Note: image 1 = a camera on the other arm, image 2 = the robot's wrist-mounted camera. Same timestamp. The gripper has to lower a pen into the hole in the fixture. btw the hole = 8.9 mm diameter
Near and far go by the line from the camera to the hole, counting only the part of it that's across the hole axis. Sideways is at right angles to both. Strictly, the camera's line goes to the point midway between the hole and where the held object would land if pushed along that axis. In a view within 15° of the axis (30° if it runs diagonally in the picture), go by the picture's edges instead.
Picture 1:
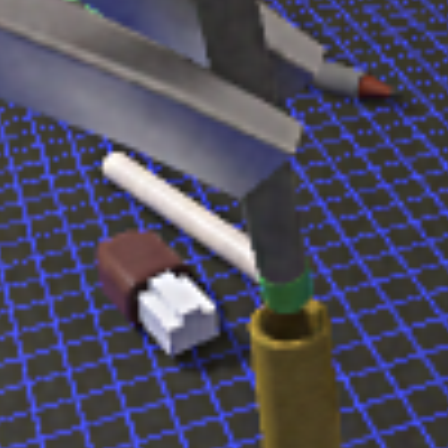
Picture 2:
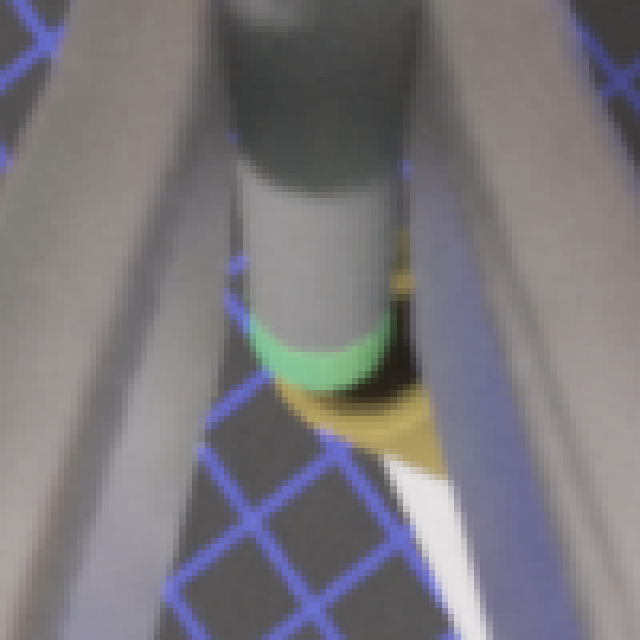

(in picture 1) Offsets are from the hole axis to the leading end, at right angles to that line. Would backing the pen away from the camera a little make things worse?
Yes
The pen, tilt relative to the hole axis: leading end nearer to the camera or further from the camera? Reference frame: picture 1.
Further
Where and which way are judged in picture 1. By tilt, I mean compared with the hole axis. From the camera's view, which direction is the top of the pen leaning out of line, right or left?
Left
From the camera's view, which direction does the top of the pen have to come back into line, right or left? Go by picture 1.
Right
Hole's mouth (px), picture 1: (289, 319)
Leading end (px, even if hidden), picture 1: (288, 293)
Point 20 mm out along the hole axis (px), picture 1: (278, 212)
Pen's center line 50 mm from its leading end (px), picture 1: (245, 89)
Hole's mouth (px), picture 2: (365, 330)
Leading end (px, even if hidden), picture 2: (320, 326)
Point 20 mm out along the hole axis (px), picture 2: (245, 265)
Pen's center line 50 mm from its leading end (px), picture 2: (320, 46)
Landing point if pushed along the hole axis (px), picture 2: (341, 337)
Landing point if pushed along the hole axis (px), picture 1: (290, 313)
